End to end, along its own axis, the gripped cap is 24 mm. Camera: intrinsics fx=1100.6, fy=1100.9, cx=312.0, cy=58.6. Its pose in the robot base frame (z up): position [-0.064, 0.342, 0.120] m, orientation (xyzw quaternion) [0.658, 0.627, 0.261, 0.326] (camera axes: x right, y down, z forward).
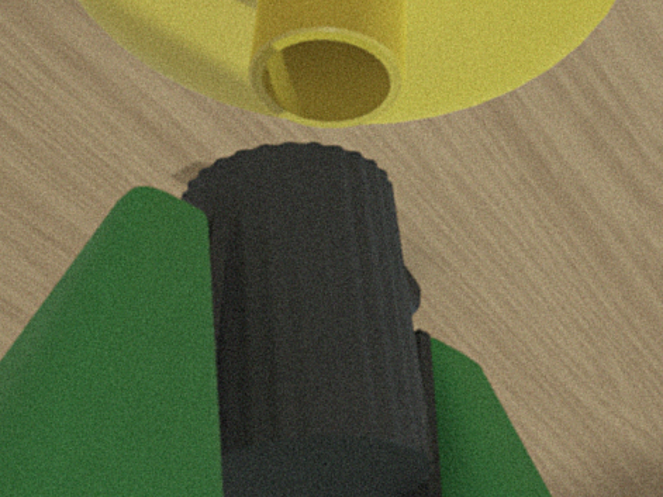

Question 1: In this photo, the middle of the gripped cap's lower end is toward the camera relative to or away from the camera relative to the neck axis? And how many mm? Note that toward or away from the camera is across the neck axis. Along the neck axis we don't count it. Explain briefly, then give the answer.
Leading end at x=287, y=201, neck at x=326, y=82
Gap along the axis ≈ 11.0 mm
Pushed straight on, it lands at x=296, y=104
Its miss has a component of 24.5 px away from the camera
Scale that way ≈ 6.69 px/mm
Offset = 24.5 / 6.69 = 3.7 mm
Answer: Away, 3.7 mm
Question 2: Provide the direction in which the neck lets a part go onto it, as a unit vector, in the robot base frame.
[0.00, 0.00, -1.00]
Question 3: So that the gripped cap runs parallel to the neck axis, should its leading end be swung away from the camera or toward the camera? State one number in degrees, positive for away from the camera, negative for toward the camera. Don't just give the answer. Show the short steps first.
If it were straight, the gripped cap would be seen about 57° from end-on
It's seen about 59° from end-on
Its back end leans 59 - 57 = 2° away from the camera, so its leading end points toward the camera
Answer: 2
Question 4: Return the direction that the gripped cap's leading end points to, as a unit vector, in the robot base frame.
[-0.05, -0.14, -0.99]
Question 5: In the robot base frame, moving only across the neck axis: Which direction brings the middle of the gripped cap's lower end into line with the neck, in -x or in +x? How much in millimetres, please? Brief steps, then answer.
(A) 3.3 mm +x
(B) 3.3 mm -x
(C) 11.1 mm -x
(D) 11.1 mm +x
Move right ≈ 2.6 mm, along [0.13, 0.99, 0.00]
Move away from the camera ≈ -3.7 mm, along [0.99, -0.13, 0.00]
x: 2.6 × 0.13 + -3.7 × 0.99 = -3.3 mm
Answer: B
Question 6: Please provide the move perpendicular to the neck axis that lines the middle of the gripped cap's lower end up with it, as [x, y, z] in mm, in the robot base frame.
[-3.3, 3.0, 0.0]
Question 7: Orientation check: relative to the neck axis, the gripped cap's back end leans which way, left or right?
Right
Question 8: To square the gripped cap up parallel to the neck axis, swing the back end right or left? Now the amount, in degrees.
Left, 9°
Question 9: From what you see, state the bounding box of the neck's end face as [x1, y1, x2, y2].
[247, 29, 404, 129]
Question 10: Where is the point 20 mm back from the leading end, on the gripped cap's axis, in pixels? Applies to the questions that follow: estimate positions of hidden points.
x=304, y=424
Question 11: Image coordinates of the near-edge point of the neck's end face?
x=331, y=29
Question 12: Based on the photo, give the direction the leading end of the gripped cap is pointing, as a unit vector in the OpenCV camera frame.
[-0.08, -0.78, 0.62]
